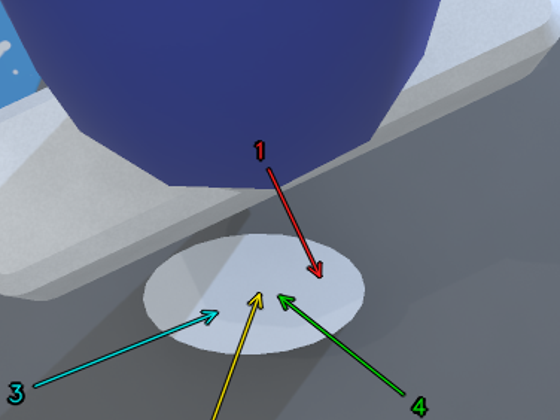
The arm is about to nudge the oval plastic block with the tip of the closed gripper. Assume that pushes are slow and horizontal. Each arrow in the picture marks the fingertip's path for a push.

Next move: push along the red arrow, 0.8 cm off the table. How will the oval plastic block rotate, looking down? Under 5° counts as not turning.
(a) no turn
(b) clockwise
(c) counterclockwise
b
